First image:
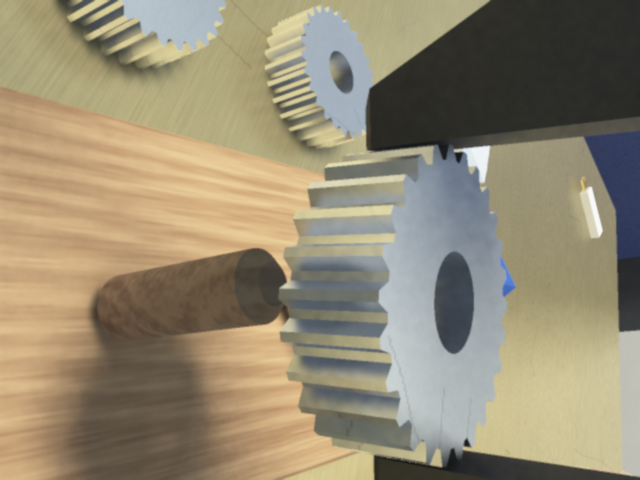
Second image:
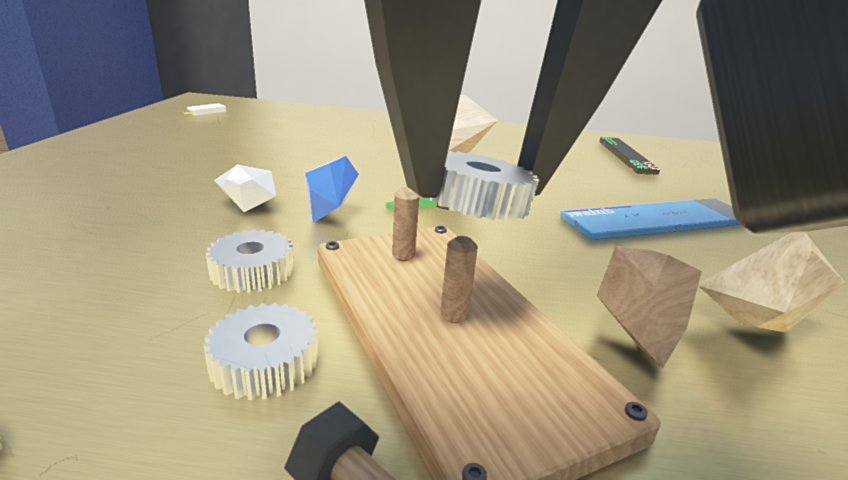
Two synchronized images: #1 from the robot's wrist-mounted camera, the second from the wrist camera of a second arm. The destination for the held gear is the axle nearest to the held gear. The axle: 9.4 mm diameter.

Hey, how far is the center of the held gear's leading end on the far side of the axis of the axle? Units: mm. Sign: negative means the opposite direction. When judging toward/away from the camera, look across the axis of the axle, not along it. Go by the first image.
0.5
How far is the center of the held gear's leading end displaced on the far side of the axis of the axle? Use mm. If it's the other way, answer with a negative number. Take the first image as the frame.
0.5
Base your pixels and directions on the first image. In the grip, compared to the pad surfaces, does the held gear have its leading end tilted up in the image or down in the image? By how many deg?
0.0 degrees
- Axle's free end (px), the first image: [273, 283]
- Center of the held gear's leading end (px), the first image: [367, 299]
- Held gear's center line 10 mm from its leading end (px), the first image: [452, 302]
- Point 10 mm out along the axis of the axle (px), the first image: [343, 272]
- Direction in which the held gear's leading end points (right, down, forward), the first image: [-0.83, 0.02, 0.56]
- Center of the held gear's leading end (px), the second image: [475, 200]
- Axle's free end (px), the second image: [463, 239]
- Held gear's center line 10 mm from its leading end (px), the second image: [483, 167]
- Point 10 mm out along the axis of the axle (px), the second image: [466, 209]
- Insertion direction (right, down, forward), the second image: [-0.07, 0.89, 0.46]
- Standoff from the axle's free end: 12.3 mm
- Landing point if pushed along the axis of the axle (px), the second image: [471, 237]
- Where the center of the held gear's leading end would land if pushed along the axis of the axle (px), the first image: [280, 311]
